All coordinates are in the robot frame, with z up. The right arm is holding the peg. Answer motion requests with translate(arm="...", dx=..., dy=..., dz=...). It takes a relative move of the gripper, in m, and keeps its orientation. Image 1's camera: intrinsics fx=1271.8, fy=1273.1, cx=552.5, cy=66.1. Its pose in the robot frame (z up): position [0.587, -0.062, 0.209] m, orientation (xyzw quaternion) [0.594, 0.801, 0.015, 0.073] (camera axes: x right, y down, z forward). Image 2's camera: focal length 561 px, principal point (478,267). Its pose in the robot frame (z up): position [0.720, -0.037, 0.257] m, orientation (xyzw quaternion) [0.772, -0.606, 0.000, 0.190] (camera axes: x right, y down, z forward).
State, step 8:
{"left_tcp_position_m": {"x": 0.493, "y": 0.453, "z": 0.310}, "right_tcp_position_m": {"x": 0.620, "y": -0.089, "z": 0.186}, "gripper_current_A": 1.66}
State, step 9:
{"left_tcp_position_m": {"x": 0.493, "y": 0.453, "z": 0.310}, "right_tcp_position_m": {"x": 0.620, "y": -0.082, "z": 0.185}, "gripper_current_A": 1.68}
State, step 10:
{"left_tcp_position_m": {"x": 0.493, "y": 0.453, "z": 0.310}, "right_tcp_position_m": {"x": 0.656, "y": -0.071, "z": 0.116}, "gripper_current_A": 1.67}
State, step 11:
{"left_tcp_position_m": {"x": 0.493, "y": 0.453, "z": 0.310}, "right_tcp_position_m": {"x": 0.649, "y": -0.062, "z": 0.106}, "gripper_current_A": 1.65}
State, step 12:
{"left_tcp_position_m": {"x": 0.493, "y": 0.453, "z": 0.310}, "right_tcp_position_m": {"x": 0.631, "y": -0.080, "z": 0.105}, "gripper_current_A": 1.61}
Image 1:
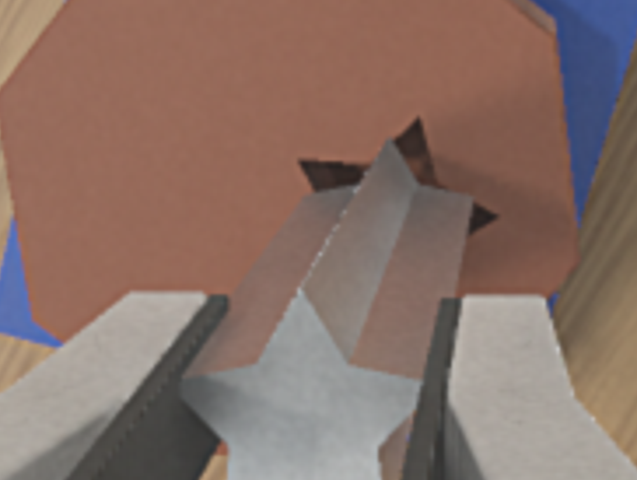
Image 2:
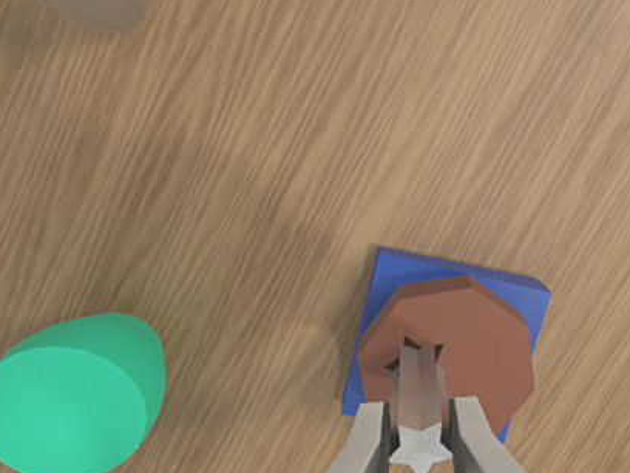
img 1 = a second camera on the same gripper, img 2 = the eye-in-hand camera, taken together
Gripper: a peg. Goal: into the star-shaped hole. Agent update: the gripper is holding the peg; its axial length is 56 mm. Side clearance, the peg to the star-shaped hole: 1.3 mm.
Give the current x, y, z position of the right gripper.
{"x": 0.631, "y": -0.080, "z": 0.105}
